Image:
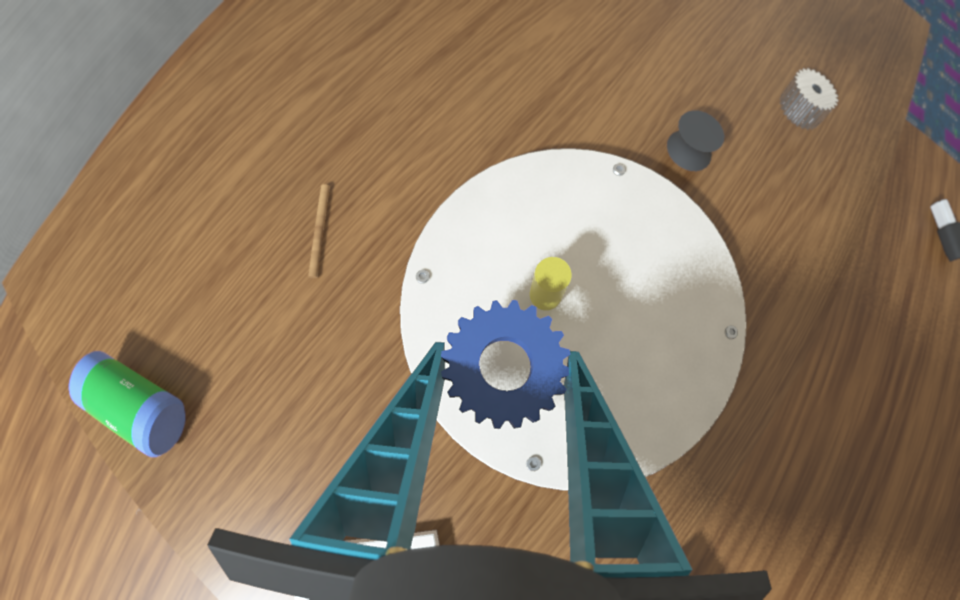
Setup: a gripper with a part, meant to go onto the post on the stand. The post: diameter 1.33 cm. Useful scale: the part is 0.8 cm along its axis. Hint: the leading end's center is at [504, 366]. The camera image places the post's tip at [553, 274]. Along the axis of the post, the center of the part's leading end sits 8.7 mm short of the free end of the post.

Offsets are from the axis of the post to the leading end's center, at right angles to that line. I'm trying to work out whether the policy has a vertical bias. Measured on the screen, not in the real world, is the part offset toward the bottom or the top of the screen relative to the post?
Bottom

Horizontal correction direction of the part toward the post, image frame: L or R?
R

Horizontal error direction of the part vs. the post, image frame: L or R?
L
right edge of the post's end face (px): [571, 274]
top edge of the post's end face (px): [552, 256]
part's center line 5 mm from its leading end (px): [505, 364]
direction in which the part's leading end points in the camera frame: [-0.05, 0.26, 0.97]
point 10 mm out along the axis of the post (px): [556, 265]
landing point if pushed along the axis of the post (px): [503, 370]
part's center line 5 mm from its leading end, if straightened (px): [504, 364]
